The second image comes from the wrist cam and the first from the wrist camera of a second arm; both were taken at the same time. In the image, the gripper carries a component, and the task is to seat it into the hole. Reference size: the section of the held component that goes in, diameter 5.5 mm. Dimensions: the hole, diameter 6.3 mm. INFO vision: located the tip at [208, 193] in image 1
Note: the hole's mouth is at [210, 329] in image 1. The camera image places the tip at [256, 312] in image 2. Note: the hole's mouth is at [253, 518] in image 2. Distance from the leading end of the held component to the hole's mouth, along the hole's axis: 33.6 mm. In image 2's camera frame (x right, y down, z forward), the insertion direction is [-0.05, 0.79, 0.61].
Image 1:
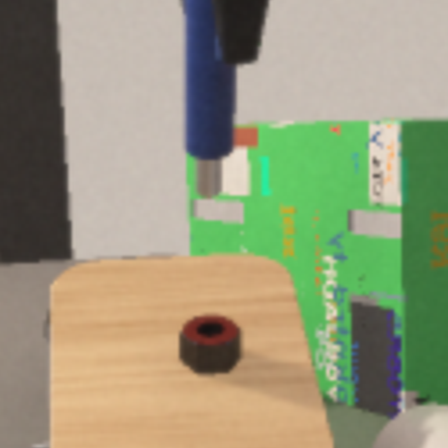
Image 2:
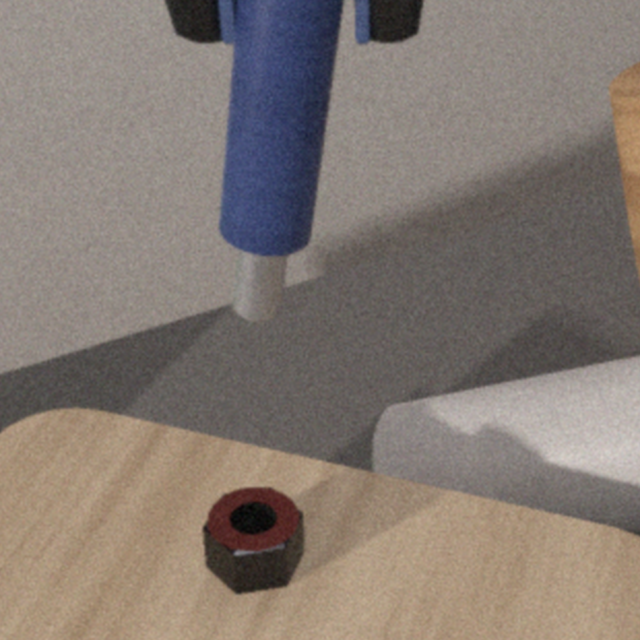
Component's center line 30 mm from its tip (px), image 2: [283, 67]
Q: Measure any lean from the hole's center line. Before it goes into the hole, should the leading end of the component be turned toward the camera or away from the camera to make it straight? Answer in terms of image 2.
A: toward
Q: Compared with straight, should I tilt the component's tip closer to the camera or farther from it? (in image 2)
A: Closer to the camera.
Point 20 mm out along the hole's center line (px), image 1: [209, 248]
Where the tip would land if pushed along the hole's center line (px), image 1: [210, 333]
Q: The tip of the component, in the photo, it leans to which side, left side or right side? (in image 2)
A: left
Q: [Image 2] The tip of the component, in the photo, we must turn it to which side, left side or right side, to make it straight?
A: right
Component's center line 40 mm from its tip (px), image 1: [211, 11]
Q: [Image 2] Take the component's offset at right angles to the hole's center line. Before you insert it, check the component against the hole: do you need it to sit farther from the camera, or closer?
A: Farther
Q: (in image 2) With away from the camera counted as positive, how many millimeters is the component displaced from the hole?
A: -0.9 mm
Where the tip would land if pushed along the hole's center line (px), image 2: [265, 522]
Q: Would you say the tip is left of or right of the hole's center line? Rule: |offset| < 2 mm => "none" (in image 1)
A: none
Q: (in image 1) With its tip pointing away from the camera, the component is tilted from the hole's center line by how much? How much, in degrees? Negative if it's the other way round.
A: 7
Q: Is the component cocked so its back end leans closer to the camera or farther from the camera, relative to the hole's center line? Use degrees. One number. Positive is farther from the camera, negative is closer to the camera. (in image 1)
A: -7
